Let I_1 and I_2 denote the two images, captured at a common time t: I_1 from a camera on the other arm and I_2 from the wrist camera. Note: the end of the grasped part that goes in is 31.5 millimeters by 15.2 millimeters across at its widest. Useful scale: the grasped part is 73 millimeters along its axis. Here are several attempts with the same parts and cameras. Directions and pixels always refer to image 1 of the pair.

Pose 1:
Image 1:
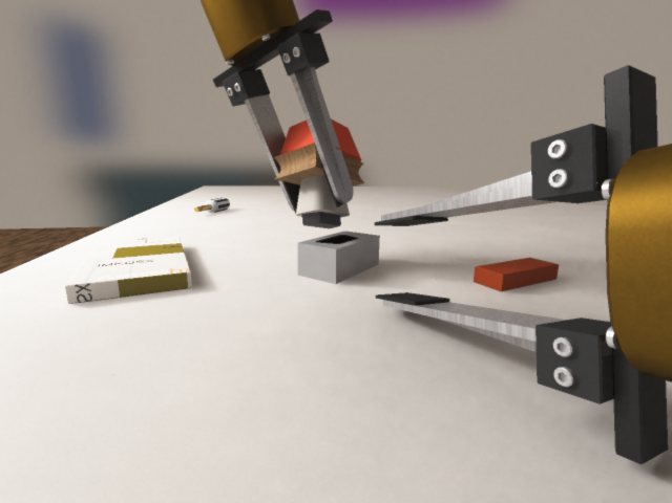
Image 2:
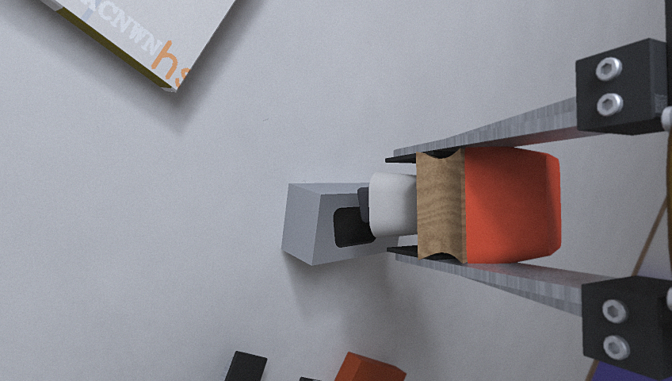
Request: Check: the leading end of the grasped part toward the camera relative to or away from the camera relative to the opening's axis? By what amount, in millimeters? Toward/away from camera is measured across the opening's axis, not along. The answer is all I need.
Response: away, 6.3 mm
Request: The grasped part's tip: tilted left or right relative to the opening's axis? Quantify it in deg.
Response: right, 4°
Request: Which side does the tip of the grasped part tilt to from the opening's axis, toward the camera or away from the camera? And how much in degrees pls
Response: toward, 18°
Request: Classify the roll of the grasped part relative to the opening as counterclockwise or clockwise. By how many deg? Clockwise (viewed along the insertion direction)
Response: clockwise, 3°
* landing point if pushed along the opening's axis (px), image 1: (323, 237)
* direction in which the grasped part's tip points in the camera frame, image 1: [0.05, 1.00, -0.09]
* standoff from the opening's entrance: 8.5 mm

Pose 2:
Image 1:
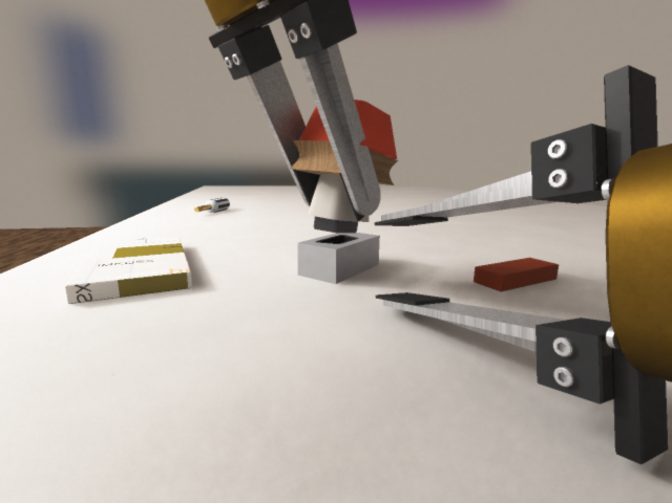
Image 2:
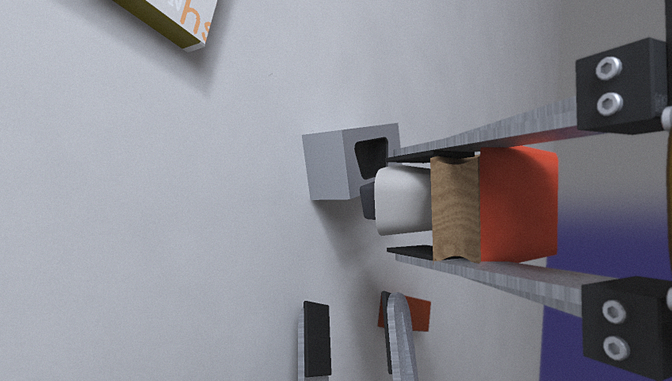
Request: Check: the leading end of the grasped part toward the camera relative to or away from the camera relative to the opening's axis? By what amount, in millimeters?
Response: toward, 29.7 mm
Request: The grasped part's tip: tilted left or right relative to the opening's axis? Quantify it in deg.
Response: left, 7°
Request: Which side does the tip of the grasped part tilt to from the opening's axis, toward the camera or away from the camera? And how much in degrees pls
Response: toward, 5°
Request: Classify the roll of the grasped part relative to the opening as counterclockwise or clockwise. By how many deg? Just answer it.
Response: clockwise, 2°
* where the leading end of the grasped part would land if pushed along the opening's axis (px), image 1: (337, 248)
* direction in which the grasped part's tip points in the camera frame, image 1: [-0.14, 0.98, 0.14]
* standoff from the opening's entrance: 11.4 mm
